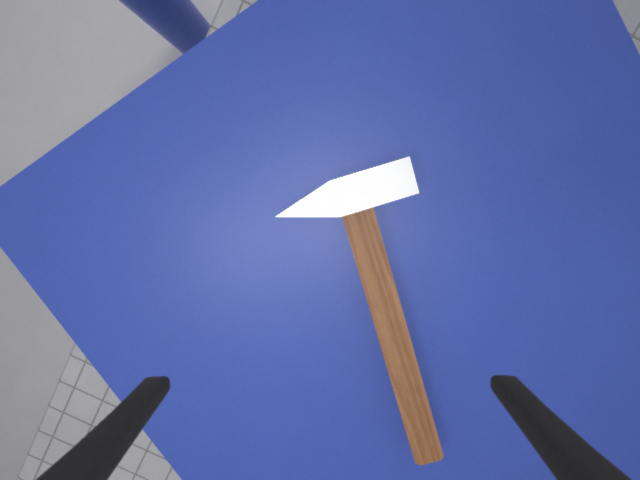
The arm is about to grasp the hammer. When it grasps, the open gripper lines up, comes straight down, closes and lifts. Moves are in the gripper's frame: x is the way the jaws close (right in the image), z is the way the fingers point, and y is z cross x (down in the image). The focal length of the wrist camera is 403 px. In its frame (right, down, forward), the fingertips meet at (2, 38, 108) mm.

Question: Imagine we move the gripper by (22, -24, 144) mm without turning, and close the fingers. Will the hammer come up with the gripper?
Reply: Yes.
